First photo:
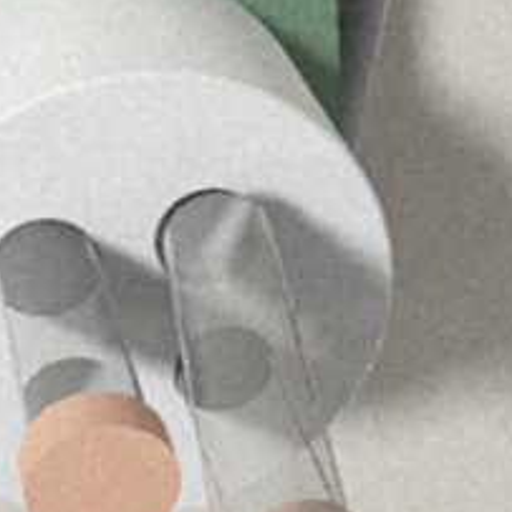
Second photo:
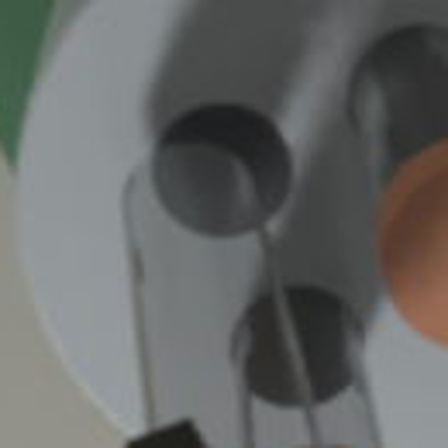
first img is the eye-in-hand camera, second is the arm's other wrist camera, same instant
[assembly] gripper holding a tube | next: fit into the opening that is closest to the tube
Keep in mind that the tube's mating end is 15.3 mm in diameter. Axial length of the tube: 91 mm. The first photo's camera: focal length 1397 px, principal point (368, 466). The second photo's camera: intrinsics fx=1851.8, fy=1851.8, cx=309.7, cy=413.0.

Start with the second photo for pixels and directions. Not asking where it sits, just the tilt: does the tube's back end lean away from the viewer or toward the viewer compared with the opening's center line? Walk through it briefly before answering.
If it were straight, the tube would be seen about 20° from end-on
It's seen about 25° from end-on
Its back end leans 25 - 20 = 5° away from the viewer, so its tip points toward the viewer
Answer: away
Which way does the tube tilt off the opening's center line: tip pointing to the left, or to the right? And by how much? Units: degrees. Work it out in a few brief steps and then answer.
Tip at (189, 202)
30 mm back along its center line: (213, 332)
If it were straight, that would be at (190, 307)
The difference has a component of 21.6 px to the right
At about 10.34 px/mm, that's 21.6 / 10.34 = 2.1 mm
Its back end leans asin(2.1 / 30) = 4° that way, so its tip points to the left
Answer: left, 4°
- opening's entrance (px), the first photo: (208, 238)
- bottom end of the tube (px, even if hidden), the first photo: (217, 236)
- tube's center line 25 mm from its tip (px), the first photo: (241, 341)
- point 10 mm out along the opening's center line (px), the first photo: (224, 273)
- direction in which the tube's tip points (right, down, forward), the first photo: [-0.20, -0.66, 0.73]
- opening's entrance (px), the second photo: (222, 171)
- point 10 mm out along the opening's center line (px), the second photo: (224, 201)
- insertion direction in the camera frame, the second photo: [-0.06, -0.44, 0.90]
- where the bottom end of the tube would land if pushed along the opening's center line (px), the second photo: (188, 182)
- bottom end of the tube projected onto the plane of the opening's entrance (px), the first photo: (207, 213)
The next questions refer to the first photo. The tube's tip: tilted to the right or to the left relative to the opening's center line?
right
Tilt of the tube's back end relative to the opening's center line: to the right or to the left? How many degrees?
left, 7°
